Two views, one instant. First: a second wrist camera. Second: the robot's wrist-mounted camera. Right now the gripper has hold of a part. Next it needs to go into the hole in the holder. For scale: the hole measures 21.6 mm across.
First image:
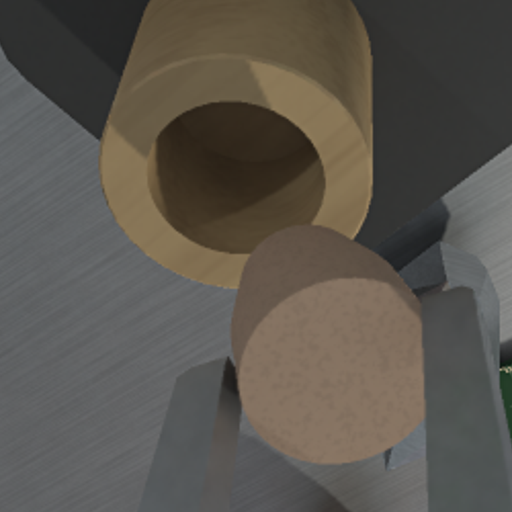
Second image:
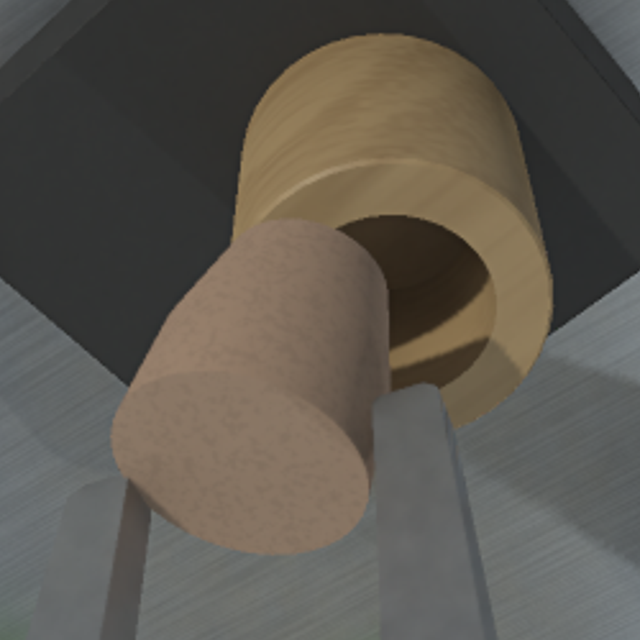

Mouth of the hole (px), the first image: (236, 181)
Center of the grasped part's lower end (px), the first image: (304, 284)
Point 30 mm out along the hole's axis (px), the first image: (212, 334)
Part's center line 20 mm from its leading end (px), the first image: (337, 360)
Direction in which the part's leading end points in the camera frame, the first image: [-0.27, -0.44, 0.85]
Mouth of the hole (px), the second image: (390, 311)
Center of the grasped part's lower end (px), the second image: (305, 286)
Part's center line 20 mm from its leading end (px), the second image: (249, 441)
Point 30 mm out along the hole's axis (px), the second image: (400, 491)
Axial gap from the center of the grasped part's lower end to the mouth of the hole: 9.9 mm
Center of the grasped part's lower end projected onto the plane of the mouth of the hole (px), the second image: (307, 235)
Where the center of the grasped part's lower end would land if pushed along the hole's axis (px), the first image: (307, 238)

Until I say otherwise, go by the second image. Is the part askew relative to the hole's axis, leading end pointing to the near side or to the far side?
Near side

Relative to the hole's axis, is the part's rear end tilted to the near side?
No

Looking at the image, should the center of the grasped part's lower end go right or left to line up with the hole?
Right

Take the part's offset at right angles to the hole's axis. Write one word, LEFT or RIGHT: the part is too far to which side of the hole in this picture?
LEFT

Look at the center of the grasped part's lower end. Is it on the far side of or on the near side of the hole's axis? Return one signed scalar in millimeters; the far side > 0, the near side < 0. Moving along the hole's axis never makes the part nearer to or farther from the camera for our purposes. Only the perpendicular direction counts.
-8.6

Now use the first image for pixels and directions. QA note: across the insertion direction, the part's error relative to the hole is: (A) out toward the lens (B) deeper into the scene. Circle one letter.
B
